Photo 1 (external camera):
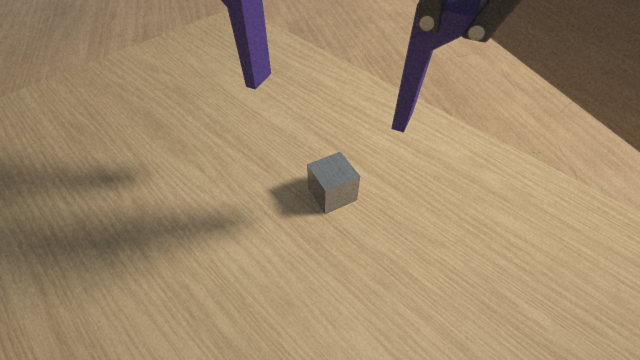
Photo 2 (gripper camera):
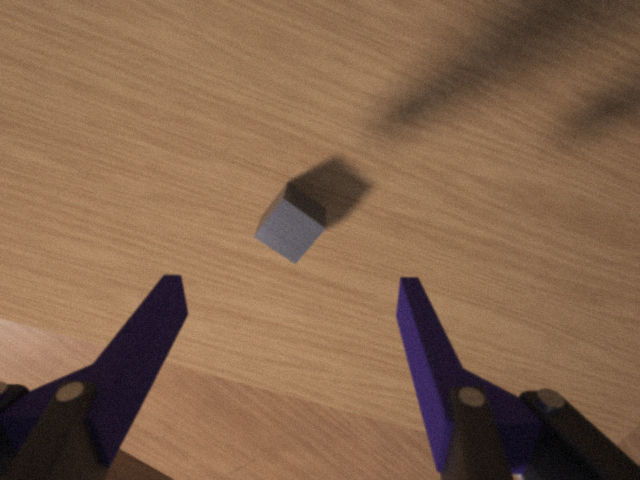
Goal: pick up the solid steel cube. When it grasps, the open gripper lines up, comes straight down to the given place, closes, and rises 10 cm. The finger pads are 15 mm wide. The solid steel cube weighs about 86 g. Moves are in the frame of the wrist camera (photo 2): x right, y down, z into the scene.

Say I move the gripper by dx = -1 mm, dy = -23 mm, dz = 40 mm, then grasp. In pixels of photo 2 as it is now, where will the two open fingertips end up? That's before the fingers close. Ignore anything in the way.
(215, 227) and (375, 228)

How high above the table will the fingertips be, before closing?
24 mm

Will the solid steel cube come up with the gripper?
No
